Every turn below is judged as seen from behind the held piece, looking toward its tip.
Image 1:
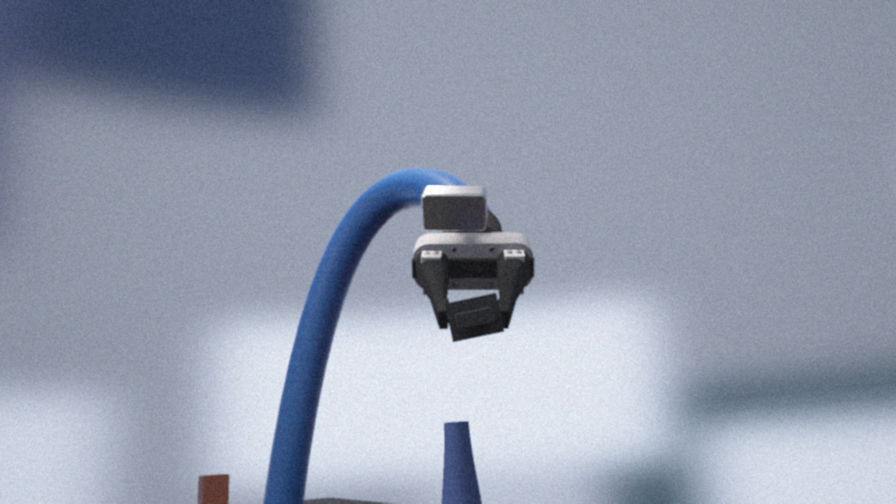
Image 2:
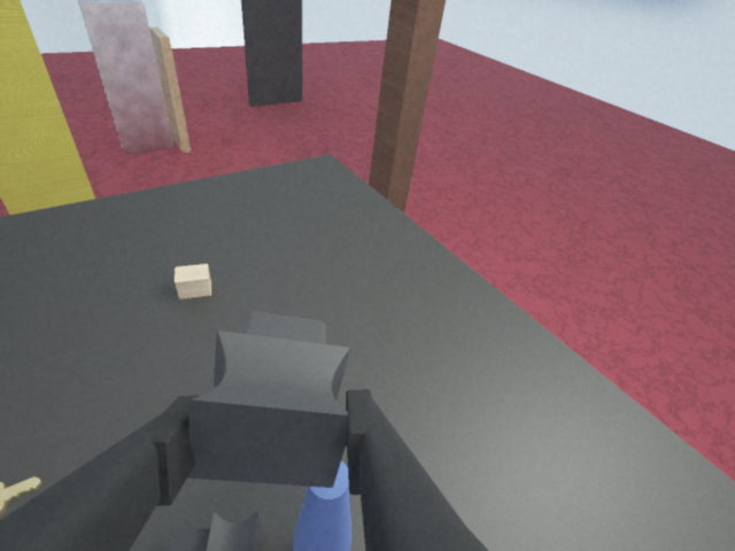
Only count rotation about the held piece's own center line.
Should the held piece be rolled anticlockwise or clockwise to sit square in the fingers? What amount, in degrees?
Anticlockwise, 11°
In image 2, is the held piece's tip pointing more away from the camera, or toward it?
Away
